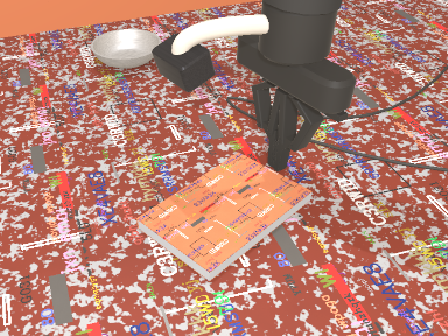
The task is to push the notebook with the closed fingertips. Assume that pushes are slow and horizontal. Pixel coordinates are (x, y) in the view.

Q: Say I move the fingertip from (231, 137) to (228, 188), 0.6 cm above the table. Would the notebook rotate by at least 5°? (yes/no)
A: yes
